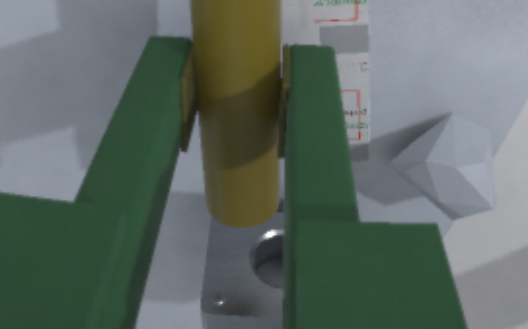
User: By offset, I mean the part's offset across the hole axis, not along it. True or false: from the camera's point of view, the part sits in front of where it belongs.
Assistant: True
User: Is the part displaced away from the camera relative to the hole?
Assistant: No
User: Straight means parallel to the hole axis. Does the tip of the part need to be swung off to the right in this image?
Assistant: No.
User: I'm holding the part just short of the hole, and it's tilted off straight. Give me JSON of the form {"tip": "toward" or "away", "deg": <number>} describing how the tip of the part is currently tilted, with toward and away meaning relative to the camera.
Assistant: {"tip": "toward", "deg": 4}
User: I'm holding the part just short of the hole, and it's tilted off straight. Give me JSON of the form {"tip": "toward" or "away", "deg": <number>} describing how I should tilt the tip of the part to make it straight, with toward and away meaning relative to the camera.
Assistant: {"tip": "away", "deg": 4}
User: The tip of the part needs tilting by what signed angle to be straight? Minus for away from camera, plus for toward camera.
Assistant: -4°
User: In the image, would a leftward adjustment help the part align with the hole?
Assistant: No
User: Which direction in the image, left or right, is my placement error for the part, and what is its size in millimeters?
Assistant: Left, 14.8 mm
